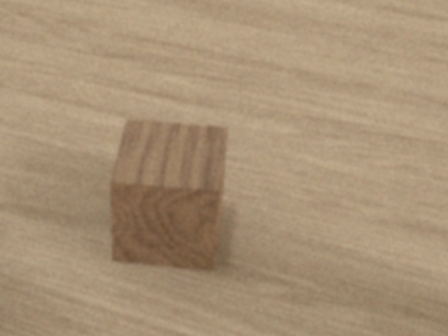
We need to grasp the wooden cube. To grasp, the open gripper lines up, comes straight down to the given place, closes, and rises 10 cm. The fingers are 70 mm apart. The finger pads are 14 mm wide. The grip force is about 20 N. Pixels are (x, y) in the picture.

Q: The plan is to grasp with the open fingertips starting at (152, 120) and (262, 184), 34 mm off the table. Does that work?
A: No.
